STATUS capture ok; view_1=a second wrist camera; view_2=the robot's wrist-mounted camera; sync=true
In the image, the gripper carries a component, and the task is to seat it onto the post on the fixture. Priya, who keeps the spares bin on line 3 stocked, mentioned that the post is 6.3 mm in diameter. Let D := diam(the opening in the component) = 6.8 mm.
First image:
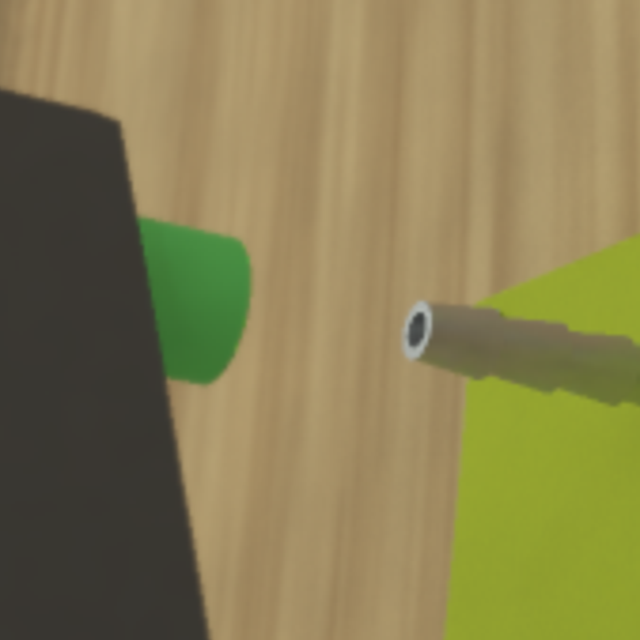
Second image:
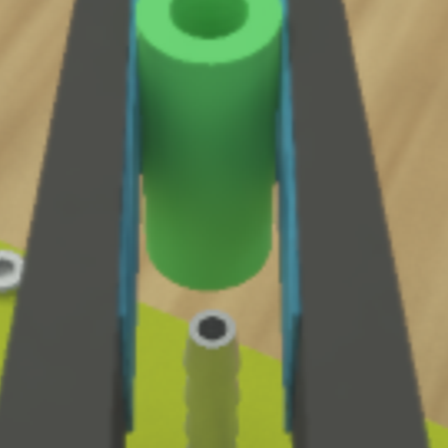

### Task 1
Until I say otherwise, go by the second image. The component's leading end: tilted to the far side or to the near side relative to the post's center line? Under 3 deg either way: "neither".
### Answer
neither

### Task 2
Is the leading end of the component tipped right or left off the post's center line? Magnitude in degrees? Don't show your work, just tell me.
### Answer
0 deg

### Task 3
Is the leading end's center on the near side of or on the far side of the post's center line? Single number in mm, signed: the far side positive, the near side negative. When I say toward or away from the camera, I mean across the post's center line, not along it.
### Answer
-2.1

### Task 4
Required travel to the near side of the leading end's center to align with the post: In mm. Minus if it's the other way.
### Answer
-2.1
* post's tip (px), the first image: (416, 330)
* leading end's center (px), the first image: (221, 312)
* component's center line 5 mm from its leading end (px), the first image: (163, 299)
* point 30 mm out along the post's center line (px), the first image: (82, 259)
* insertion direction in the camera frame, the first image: [0.95, 0.24, 0.21]
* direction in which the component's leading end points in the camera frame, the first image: [0.95, 0.24, 0.21]
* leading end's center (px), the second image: (208, 242)
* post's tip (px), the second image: (212, 328)
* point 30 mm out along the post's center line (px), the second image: (212, 147)
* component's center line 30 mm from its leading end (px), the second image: (208, 29)
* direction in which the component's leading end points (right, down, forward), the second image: [0.00, 0.76, 0.65]
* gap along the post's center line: 18.1 mm
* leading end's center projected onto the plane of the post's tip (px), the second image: (208, 345)
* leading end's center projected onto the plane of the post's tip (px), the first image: (418, 352)

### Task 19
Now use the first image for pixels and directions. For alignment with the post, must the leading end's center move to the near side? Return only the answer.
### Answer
no

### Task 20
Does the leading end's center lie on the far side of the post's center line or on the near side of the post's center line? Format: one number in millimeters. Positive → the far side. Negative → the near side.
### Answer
-1.2
